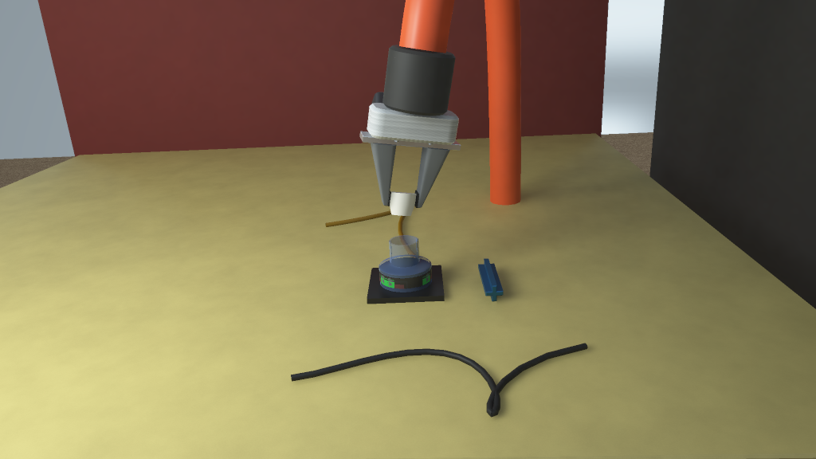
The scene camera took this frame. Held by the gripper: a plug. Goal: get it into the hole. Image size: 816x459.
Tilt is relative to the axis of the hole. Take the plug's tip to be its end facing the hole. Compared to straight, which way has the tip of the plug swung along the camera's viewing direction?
Toward the camera

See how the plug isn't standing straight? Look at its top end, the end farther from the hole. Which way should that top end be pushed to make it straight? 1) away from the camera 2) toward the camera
2

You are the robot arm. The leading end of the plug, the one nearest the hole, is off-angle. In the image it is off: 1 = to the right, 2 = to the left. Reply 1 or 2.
2

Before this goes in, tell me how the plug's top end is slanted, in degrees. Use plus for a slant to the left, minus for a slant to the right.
-7.5°

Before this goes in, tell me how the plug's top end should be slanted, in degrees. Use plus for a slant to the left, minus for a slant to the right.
+7.5°
